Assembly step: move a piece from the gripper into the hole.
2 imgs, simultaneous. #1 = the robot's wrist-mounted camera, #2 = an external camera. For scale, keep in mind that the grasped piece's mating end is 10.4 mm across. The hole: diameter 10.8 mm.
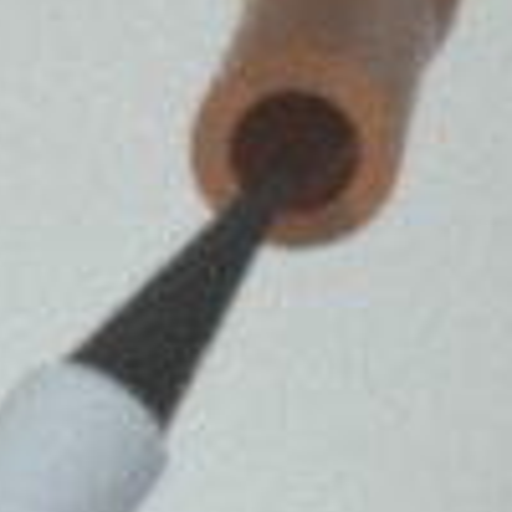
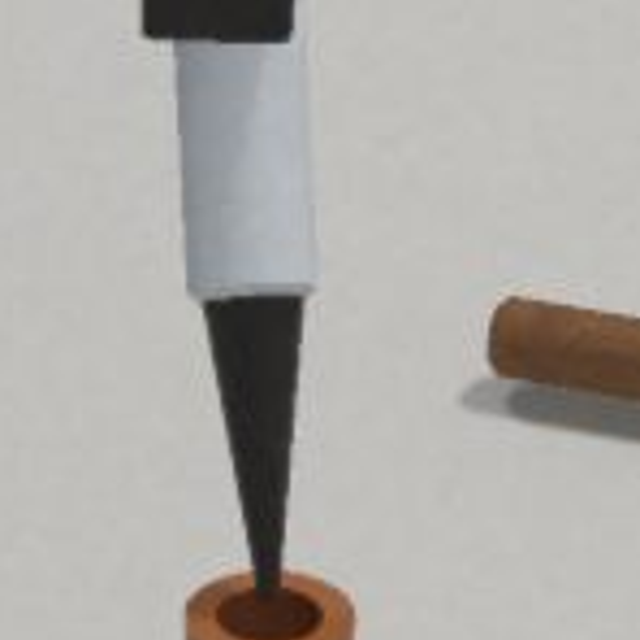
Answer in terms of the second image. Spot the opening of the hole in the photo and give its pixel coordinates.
(269, 615)

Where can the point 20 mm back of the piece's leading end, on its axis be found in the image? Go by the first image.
(166, 328)

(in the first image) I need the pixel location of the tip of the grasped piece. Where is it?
(292, 159)

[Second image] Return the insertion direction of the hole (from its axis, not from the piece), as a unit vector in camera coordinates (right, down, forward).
[-0.03, 0.84, 0.54]

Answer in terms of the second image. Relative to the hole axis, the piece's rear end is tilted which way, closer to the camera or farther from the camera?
Farther

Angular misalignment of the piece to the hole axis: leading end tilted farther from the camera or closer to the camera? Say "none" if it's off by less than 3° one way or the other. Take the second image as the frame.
Closer

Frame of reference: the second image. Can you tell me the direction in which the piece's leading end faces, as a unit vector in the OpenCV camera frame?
[0.05, 1.00, 0.02]

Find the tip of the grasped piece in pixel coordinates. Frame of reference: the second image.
(269, 602)

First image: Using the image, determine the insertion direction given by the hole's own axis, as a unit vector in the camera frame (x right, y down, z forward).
[0.30, -0.53, 0.79]

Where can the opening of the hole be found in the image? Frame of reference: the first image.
(294, 152)

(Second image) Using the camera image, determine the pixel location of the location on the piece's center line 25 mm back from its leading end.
(255, 349)

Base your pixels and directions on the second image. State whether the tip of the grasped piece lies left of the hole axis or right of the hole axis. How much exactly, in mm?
0 mm

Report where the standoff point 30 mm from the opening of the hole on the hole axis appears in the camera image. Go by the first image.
(240, 307)

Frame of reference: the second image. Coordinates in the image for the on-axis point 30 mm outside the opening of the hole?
(270, 345)

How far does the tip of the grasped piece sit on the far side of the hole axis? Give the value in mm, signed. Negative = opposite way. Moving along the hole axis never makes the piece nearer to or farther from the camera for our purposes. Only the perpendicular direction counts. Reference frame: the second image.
0

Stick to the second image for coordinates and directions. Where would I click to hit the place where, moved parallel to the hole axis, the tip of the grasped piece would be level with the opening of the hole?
(269, 615)

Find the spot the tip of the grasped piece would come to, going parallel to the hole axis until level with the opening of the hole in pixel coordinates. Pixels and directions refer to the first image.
(295, 152)
